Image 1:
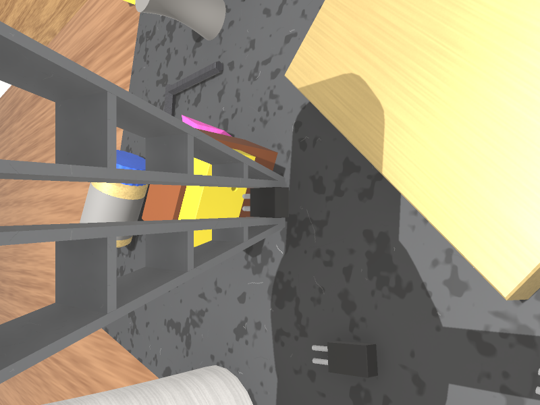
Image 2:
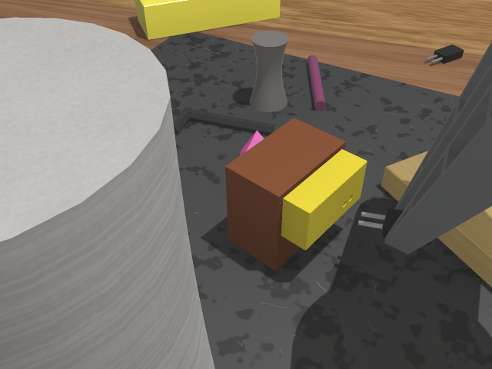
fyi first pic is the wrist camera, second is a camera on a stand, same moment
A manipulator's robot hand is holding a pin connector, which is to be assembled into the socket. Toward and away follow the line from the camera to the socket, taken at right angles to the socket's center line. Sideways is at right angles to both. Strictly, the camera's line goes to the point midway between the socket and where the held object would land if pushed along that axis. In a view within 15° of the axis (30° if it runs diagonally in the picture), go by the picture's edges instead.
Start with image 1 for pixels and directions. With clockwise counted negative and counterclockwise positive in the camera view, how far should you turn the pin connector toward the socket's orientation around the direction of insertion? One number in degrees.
-7°

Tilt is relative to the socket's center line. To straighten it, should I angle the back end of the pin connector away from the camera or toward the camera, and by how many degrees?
Away from the camera, 14 degrees

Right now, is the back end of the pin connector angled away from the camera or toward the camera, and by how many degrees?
Toward the camera, 14 degrees

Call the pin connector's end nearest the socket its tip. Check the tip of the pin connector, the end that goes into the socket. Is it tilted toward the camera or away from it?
Away from it

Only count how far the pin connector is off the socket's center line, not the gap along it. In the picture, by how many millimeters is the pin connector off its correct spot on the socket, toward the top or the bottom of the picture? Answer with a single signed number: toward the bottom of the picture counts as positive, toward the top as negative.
+6 mm

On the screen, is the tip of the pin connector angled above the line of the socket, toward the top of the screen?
No

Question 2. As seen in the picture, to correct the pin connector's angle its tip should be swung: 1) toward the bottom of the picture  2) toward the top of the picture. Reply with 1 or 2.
2

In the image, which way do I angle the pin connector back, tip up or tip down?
Tip up
